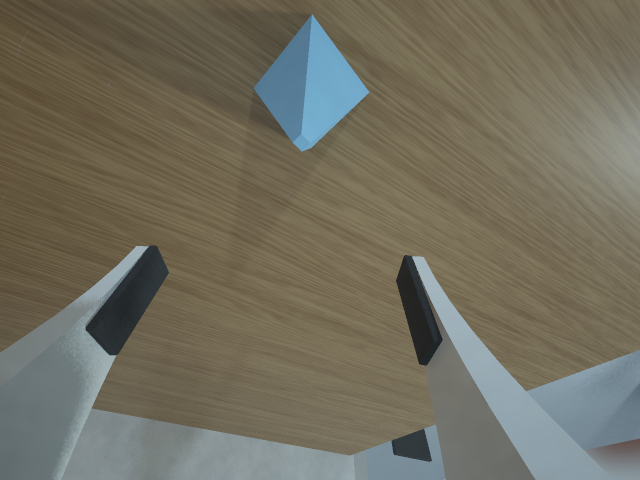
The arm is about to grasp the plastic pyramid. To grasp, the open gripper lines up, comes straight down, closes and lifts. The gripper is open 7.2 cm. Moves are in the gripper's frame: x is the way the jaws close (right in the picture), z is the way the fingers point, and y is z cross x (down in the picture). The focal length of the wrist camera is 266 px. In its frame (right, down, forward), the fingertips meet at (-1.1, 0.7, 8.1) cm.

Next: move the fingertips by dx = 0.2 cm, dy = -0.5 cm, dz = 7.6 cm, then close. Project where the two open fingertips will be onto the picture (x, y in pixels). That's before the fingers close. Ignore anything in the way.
(233, 150) and (373, 156)

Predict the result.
It slips out as the fingers close.
